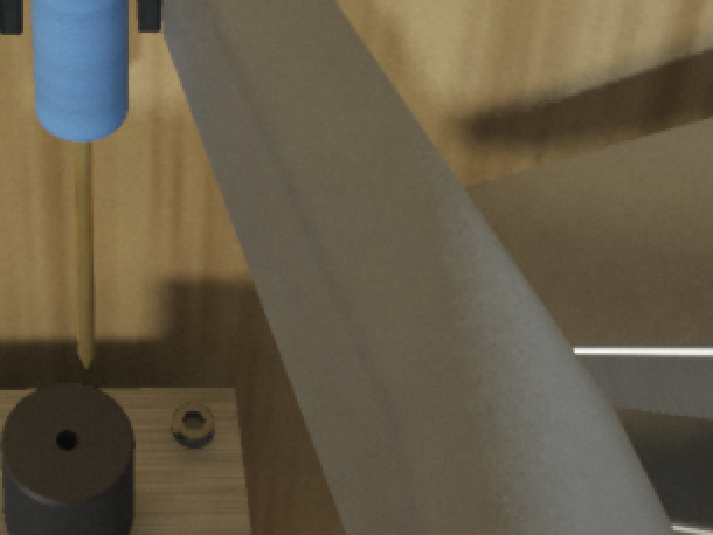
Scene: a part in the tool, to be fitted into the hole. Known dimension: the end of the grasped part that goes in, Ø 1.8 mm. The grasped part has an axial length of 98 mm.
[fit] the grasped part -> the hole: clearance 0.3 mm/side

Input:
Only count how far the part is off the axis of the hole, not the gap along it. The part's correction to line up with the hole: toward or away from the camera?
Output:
Toward
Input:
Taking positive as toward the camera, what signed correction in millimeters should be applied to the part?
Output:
+1.5 mm
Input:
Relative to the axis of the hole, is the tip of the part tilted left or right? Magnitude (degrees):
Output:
0°
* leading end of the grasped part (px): (86, 368)
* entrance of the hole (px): (67, 440)
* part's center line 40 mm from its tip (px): (81, 96)
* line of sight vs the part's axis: 36°
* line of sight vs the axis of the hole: 34°
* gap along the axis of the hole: 10.1 mm
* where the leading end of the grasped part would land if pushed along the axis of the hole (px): (87, 427)
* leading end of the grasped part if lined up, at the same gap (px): (66, 381)
